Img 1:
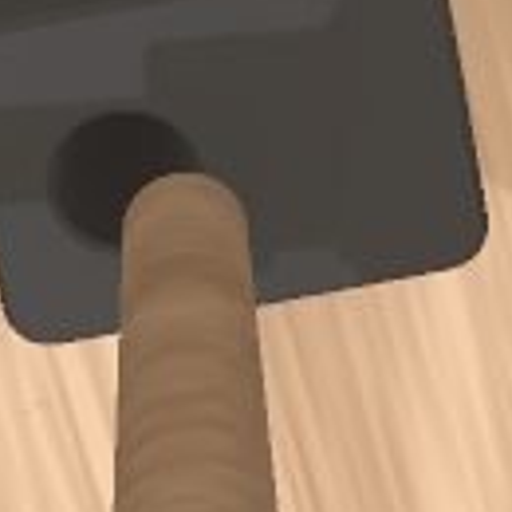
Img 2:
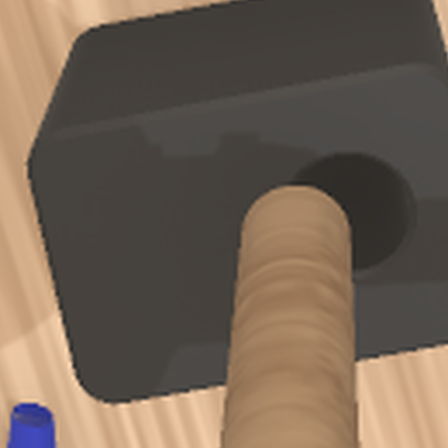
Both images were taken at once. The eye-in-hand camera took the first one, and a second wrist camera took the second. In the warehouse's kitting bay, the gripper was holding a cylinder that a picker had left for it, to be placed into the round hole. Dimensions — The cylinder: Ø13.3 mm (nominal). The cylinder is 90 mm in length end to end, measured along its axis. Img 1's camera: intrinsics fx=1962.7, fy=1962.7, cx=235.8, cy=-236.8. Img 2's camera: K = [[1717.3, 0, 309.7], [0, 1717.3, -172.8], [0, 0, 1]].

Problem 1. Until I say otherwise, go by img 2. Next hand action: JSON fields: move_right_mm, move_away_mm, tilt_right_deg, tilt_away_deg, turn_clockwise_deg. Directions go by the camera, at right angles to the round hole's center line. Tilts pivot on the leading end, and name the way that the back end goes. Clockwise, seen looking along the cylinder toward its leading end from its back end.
{"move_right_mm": 6.7, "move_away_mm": 1.8, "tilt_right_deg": 1, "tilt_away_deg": 0, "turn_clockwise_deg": 0}
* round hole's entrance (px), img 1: (124, 182)
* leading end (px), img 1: (185, 231)
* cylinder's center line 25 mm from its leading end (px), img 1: (189, 343)
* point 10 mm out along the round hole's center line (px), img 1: (121, 219)
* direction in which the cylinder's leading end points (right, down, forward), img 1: [-0.04, -0.19, 0.98]
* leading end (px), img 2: (296, 236)
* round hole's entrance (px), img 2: (348, 215)
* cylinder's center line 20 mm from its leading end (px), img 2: (293, 312)
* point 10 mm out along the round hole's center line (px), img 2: (351, 249)
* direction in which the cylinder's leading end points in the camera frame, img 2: [0.00, -0.19, 0.98]
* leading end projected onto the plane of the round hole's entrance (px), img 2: (295, 204)
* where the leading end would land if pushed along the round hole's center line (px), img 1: (184, 194)
